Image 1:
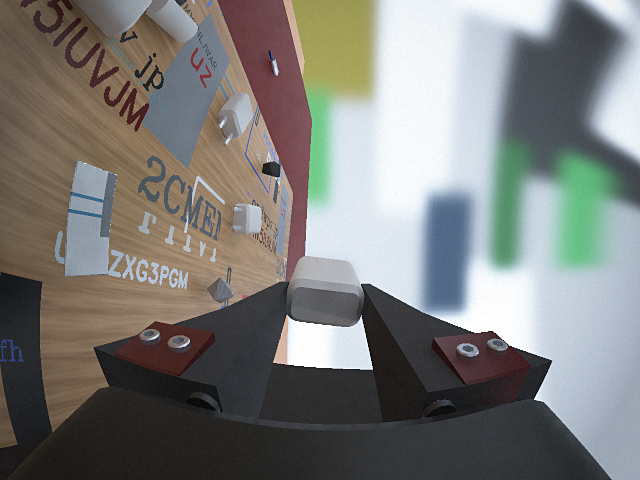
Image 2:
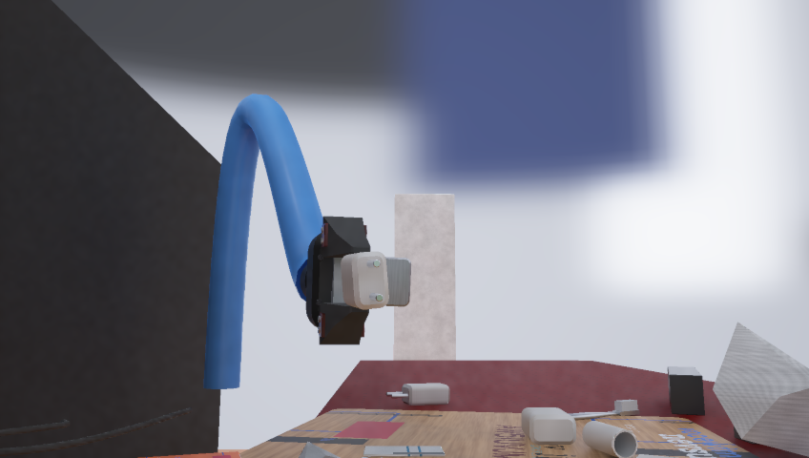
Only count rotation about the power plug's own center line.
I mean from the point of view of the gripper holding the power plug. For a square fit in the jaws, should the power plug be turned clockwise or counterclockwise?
Counterclockwise
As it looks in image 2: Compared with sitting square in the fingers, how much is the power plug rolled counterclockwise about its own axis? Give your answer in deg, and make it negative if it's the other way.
6
